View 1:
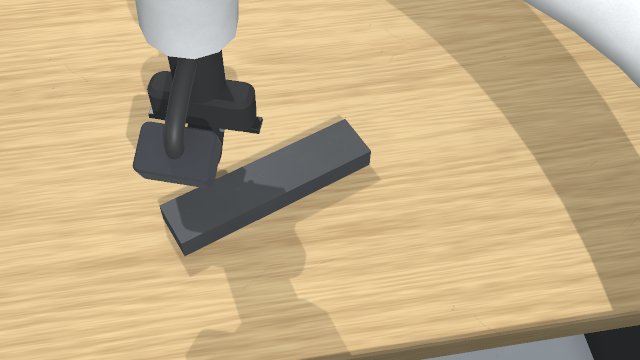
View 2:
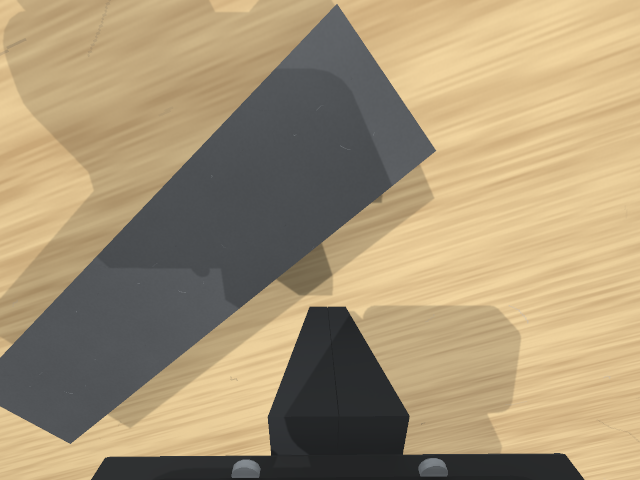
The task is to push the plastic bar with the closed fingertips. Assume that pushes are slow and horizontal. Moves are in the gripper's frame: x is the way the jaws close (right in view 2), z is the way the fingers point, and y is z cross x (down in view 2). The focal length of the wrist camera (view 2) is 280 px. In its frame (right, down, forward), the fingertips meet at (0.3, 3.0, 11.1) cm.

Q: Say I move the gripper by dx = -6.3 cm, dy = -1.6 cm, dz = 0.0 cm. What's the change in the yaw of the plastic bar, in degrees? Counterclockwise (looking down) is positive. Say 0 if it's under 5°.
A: 0
